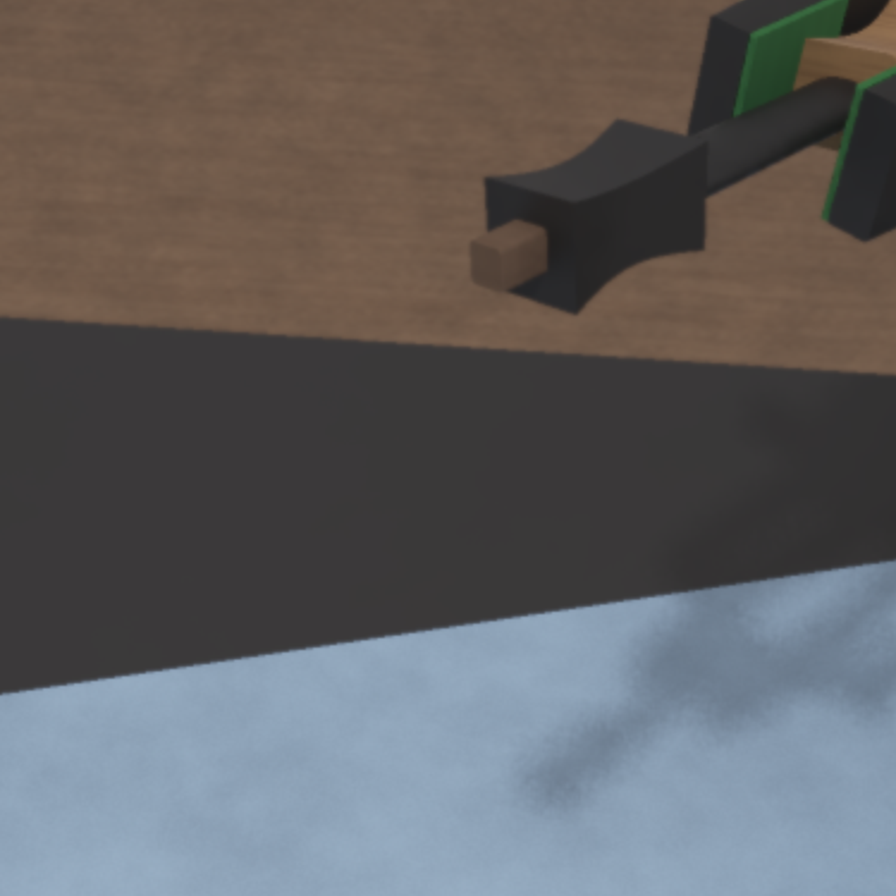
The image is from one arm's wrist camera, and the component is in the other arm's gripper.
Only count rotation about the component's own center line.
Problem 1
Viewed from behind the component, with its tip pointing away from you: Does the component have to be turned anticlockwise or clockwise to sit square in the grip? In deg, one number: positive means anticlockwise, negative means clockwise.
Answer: +13
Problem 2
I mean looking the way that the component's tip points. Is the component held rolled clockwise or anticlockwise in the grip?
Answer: clockwise
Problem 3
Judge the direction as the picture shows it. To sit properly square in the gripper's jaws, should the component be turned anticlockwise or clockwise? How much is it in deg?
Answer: clockwise, 13°
